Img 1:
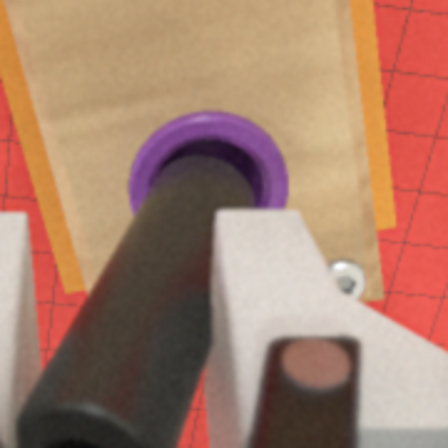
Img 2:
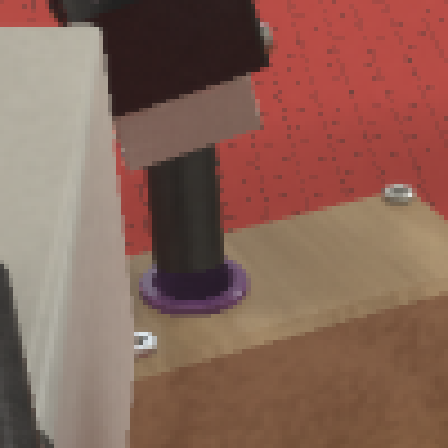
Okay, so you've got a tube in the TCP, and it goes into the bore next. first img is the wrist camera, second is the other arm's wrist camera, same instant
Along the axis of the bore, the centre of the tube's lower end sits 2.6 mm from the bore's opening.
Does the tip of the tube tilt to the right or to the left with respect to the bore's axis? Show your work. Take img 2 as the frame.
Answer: Tip at (189, 263)
10 mm back along its center line: (184, 207)
If it were straight, that would be at (187, 212)
The difference has a component of 2.2 px to the left
At about 5.79 px/mm, that's 2.2 / 5.79 = 0.4 mm
Its tail end leans asin(0.4 / 10) = 2° that way, so its tip points to the right
Final answer: Right
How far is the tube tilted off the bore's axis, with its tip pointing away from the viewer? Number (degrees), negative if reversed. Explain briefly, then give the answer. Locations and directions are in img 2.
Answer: If it were straight, the tube would be seen about 61° from end-on
It's seen about 76° from end-on
Its tail end leans 76 - 61 = 15° away from the viewer, so its tip points toward the viewer
Final answer: -15
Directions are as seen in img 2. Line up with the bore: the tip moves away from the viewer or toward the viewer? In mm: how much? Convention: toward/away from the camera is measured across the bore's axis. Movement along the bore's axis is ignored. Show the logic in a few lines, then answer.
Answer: Img 2: tip at (189, 263), bore at (194, 278)
Img 1: tip at (202, 206), bore at (209, 193)
Let g be the gap along the axis, d the offset away from img 2's camera, and s the offset to the right in img 2
s ≈ -0.6 mm
In img 2 it looks 2.8 mm out along the axis: 0.87 g + 0.5 d = 2.8
In img 1 it looks -1.1 mm across the axis (right is positive): -0.93 d + 0.37 s = -1.1
Solving: g = 2.7 mm, d = 0.9 mm
Final answer: Toward, 0.9 mm
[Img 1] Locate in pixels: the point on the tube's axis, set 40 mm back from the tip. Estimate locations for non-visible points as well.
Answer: (111, 405)
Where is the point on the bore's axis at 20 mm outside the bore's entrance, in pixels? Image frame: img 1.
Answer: (225, 275)
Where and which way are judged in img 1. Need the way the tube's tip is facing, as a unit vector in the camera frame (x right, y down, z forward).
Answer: [0.23, -0.46, 0.85]
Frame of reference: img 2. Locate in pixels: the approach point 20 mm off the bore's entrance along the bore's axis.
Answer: (189, 177)
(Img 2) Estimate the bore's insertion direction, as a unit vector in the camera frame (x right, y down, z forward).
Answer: [0.00, 0.90, 0.43]
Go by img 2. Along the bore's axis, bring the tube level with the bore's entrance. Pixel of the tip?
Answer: (190, 276)
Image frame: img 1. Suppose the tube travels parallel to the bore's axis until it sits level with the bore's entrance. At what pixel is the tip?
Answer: (200, 196)
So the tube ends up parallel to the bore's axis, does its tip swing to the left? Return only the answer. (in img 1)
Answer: Yes
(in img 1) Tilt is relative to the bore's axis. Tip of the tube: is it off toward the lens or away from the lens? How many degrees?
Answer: Away from the lens, 3°
